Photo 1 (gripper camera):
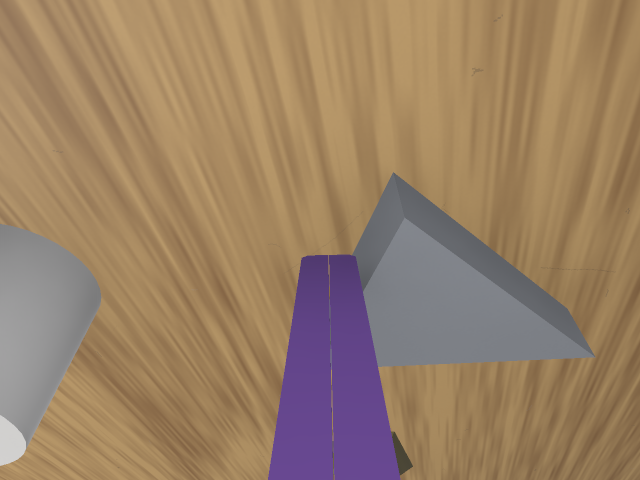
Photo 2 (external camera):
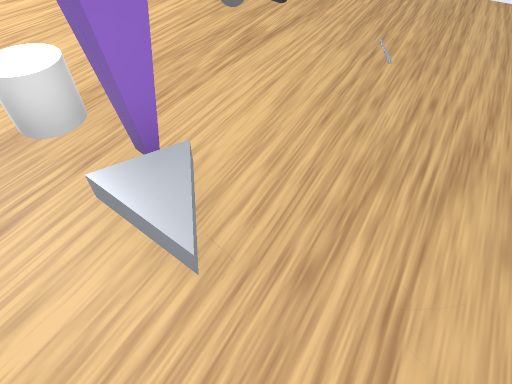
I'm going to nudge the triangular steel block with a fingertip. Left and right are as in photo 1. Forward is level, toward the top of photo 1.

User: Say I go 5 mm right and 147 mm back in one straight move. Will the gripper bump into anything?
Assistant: Yes
